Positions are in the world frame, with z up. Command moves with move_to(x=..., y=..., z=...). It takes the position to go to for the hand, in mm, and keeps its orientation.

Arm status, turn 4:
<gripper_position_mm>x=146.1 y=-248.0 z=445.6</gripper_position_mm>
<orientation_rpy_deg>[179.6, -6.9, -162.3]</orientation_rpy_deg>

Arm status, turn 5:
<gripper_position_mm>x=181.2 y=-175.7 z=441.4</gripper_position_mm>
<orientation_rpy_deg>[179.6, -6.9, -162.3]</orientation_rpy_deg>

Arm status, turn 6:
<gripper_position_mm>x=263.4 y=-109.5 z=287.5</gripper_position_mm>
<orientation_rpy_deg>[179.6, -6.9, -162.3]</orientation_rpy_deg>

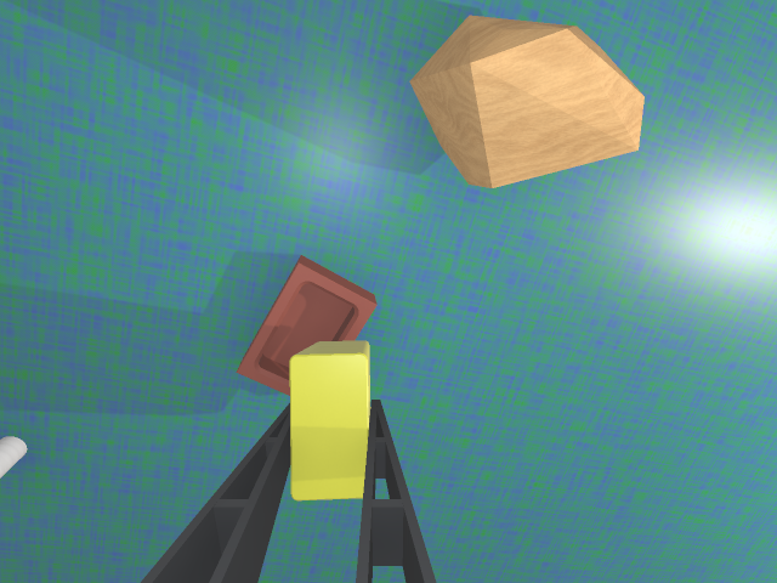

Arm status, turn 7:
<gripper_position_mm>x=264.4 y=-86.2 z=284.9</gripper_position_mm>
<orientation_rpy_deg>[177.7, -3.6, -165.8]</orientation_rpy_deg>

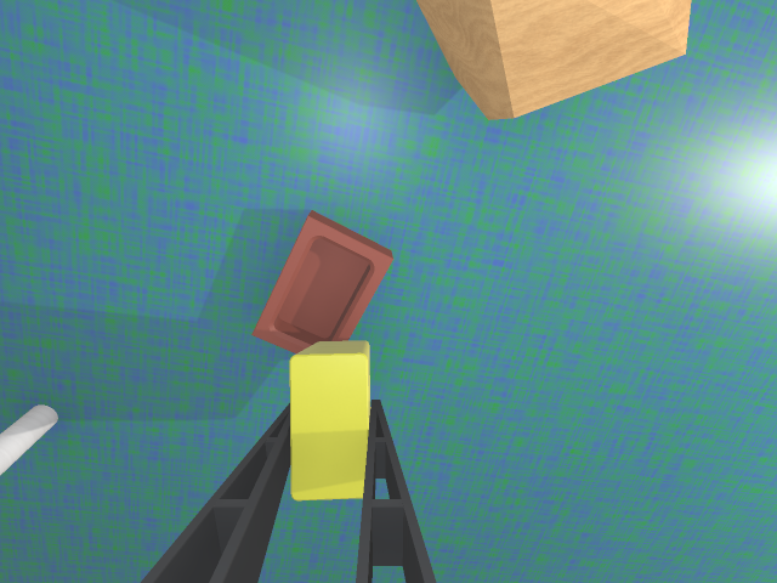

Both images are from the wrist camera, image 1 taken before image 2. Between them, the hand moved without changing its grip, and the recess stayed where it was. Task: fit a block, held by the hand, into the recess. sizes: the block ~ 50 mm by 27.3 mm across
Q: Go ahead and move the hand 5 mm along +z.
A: move_to(x=264.4, y=-86.2, z=289.9)

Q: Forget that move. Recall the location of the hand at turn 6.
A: x=263.4 y=-109.5 z=287.5
